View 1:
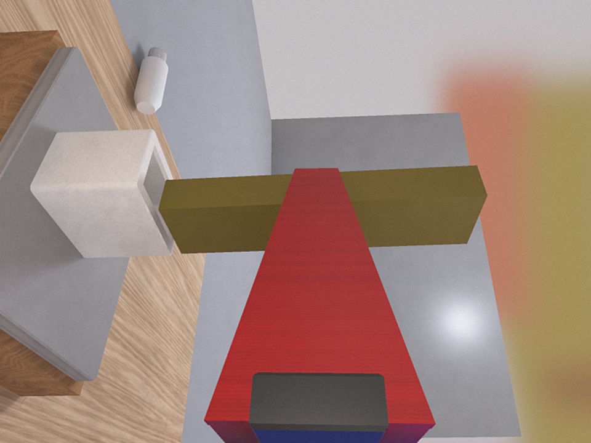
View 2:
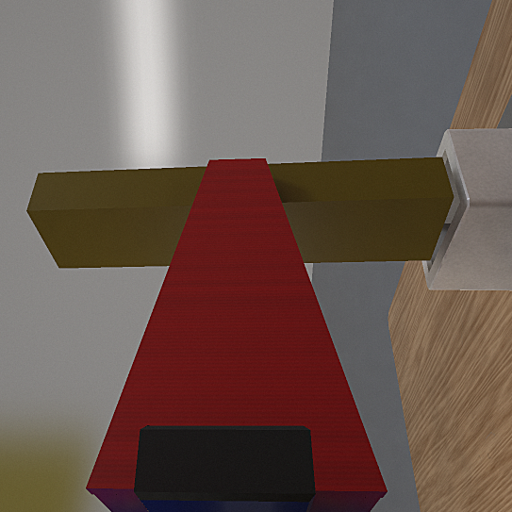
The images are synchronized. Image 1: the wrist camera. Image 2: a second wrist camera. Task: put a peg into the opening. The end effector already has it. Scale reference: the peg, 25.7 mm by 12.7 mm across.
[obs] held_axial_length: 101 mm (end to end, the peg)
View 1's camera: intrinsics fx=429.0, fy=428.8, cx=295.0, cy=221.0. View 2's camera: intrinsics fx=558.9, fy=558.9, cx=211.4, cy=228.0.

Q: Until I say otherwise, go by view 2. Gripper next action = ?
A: Move the peg 8 mm away from the camera. Then guide it straight in.
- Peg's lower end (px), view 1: (174, 218)
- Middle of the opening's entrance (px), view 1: (163, 195)
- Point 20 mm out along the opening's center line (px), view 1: (221, 193)
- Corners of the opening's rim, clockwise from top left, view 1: (155, 148), (177, 204), (170, 238), (144, 184)
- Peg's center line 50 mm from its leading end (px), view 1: (317, 212)
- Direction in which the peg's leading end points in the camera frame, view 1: [-1.00, 0.04, 0.07]
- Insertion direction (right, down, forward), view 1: [-1.00, 0.03, 0.03]
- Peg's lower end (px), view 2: (436, 211)
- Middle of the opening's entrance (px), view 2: (436, 213)
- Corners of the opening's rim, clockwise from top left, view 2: (444, 154), (458, 201), (429, 267), (419, 223)
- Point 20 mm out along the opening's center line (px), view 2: (360, 213)
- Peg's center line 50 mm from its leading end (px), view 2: (238, 216)
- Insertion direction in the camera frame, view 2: [1.00, 0.00, -0.08]
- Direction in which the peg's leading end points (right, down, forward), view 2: [0.99, -0.03, -0.10]
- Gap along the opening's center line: 3 mm
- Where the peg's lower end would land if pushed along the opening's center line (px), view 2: (447, 210)
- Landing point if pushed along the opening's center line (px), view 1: (166, 218)

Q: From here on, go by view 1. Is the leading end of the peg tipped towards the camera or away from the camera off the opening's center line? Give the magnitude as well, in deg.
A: Away, 2°

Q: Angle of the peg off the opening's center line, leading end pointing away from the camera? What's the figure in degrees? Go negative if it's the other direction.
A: +2
